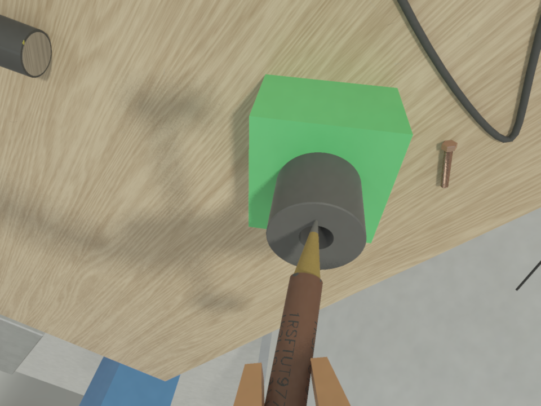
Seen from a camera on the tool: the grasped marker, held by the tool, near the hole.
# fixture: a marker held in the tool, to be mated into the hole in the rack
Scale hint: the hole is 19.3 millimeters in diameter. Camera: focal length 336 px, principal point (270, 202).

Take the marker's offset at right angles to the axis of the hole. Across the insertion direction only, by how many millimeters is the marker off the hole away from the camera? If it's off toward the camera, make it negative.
-14 mm
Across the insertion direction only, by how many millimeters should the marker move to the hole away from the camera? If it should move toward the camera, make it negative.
+14 mm
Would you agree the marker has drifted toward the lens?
Yes
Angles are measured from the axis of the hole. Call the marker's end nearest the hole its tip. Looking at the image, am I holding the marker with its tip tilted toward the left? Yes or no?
No
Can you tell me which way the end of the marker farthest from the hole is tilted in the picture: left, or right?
Left
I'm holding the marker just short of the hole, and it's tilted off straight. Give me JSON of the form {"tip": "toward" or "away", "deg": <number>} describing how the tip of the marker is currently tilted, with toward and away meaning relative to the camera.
{"tip": "toward", "deg": 9}
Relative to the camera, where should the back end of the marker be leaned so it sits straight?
Toward the camera
